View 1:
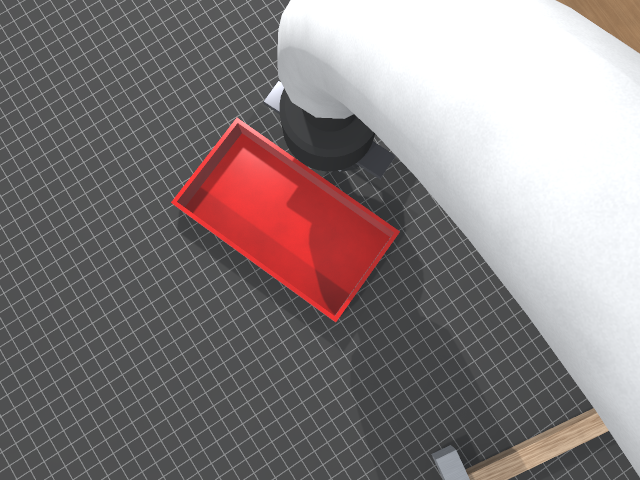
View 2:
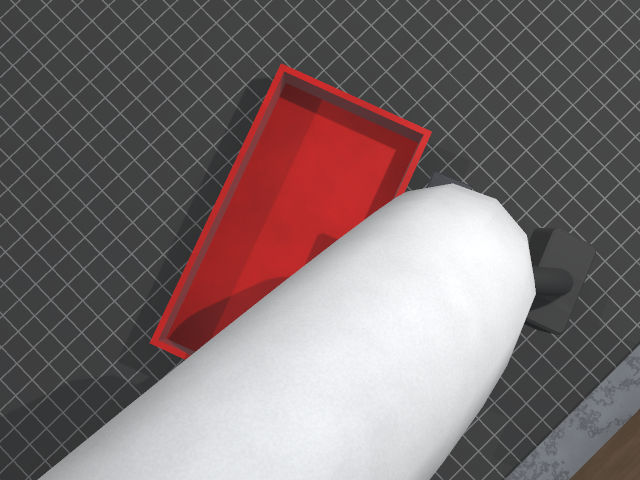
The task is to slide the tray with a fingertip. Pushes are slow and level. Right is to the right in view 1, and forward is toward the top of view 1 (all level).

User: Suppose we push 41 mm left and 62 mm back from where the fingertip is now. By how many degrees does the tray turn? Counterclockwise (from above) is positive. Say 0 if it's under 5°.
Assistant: 0
